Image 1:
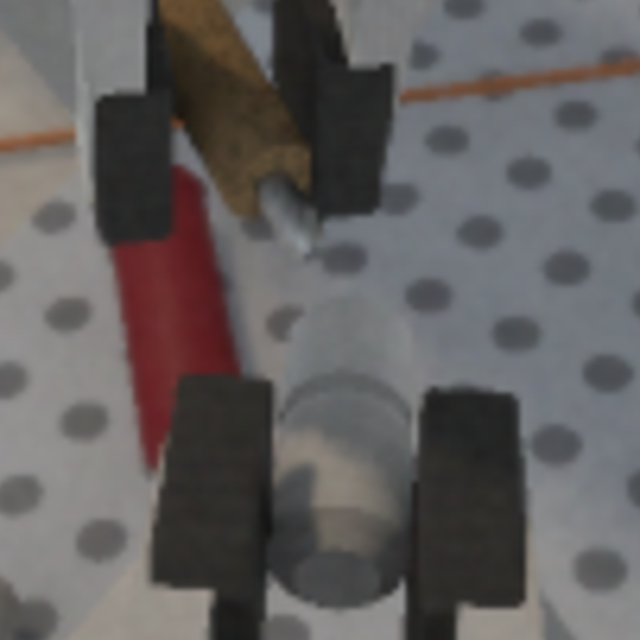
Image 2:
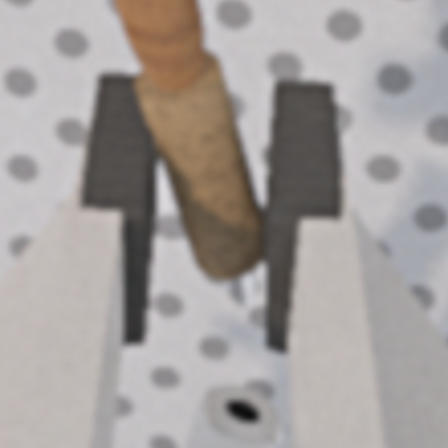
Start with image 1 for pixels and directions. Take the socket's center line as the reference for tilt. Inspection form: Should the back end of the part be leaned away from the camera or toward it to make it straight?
The back end should be leaned 16° away from the camera.

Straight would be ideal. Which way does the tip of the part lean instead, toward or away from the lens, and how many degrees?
Away from the lens, 16°

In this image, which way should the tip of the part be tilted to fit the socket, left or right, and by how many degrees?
Left, 29 degrees

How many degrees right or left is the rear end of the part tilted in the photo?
29° left.

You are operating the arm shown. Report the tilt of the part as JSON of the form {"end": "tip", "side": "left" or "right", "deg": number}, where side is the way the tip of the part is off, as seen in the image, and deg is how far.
{"end": "tip", "side": "right", "deg": 29}

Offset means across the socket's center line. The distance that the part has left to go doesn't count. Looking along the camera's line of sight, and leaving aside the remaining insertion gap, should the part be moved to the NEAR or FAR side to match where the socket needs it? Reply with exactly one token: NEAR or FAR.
NEAR

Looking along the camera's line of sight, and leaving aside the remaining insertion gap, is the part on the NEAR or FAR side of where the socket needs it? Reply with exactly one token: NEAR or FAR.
FAR

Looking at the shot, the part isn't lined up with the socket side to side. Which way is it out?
Left

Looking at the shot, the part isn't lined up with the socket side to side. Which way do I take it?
Right
